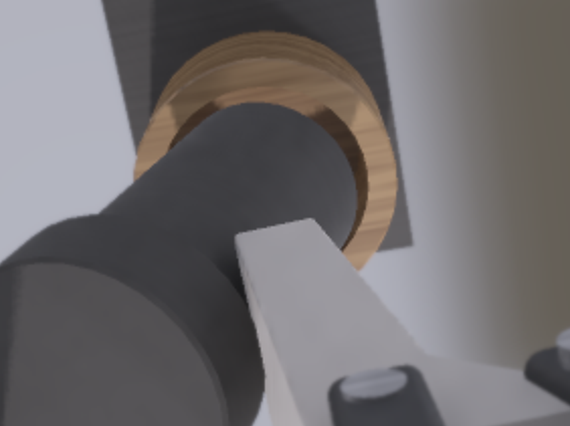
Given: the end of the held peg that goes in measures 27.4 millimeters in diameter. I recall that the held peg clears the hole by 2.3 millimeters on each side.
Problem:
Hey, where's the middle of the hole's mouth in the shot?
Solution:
[263, 189]
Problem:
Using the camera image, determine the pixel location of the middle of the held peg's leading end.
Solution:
[268, 186]
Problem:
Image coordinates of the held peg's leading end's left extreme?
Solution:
[195, 176]
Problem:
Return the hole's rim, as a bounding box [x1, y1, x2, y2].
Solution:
[160, 87, 368, 285]
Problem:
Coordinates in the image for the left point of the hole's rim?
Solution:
[159, 186]
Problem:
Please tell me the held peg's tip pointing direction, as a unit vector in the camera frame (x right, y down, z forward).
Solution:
[0.43, -0.41, 0.80]
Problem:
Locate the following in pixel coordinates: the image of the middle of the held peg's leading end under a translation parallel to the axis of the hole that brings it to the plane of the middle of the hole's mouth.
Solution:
[269, 171]
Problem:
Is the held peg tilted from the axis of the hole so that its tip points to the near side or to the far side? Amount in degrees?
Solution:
near side, 7°
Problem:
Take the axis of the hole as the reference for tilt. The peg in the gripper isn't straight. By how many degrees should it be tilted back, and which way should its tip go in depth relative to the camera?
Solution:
7°, tip away from the camera
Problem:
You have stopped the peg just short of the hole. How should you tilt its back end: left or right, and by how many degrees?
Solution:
Right, 18°
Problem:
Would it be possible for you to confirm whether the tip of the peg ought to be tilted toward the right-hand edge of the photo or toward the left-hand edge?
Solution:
It ought to be tilted toward the left-hand edge.
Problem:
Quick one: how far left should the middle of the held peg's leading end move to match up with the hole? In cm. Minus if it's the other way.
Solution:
+0.09
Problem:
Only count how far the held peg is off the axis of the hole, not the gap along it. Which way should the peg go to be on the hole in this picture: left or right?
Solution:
left
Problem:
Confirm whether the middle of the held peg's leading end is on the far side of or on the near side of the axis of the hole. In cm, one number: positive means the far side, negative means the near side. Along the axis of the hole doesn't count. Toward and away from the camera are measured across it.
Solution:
-0.29
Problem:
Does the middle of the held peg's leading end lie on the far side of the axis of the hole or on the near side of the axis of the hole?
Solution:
near side
